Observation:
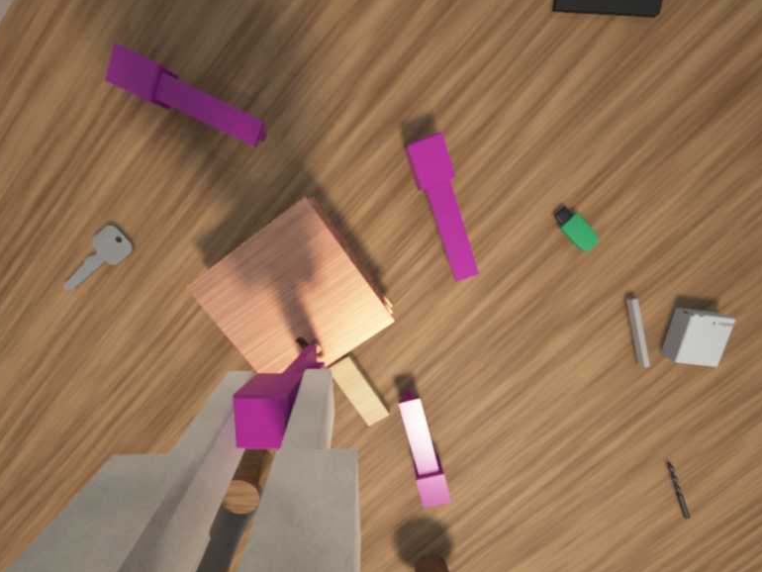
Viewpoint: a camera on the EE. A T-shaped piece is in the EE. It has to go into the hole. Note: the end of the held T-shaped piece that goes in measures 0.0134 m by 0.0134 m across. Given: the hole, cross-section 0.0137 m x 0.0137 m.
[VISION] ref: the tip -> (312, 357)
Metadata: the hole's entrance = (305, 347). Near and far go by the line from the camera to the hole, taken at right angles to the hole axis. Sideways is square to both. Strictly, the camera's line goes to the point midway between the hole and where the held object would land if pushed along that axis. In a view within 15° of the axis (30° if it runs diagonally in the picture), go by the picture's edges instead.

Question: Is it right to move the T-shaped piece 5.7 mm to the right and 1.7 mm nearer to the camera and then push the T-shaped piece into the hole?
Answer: Not yet. That move goes the wrong way. Swing the T-shaped piece's tail end 6 degrees to the right and 7 degrees further from the camera, pivoting on its tip. Turn it 34 degrees anticlockwise, as seen from its tail end. Shift the T-shaped piece 5.7 mm to the left and 1.7 mm nearer to the camera. Then slide it straight in.

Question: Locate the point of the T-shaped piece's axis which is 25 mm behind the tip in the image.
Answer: (301, 371)

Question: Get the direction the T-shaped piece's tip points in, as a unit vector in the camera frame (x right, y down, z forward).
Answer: [0.07, -0.09, 0.99]

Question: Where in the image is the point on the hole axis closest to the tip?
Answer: (304, 351)

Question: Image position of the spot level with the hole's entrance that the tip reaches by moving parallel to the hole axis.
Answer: (314, 353)
